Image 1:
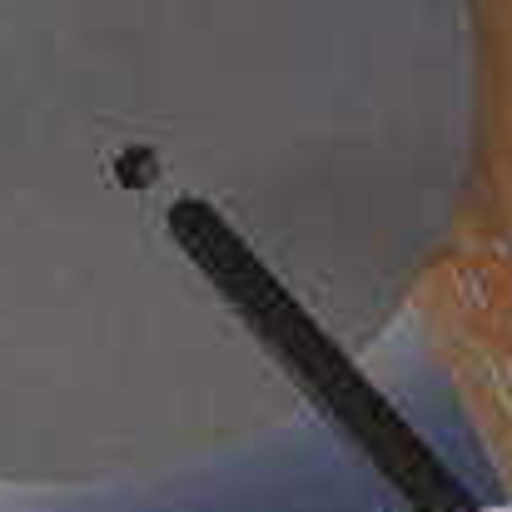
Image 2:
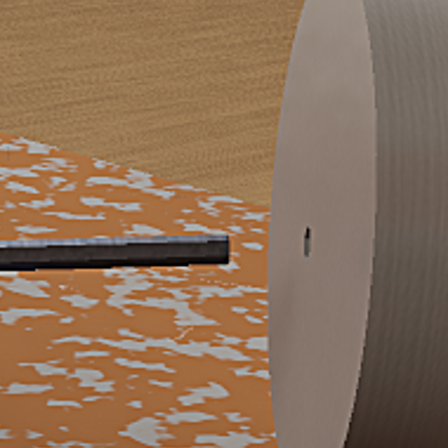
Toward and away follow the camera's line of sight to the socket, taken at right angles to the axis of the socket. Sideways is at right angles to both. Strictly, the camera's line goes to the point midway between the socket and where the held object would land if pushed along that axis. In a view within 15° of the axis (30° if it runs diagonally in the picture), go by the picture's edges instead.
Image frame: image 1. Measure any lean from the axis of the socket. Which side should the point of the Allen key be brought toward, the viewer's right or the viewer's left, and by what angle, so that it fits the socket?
The viewer's right, 5°

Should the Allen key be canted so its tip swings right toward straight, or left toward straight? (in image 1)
Right

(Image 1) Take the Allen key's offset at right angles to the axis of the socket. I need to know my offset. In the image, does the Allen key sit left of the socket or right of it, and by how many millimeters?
Right of it, 1.5 mm

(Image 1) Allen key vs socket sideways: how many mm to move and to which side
1.5 mm, left

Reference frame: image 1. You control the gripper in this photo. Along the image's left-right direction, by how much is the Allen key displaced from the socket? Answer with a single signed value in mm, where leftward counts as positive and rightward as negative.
-1.5 mm

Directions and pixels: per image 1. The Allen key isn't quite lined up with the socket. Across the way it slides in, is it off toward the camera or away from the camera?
away

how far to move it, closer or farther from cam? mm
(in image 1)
closer, 1.6 mm
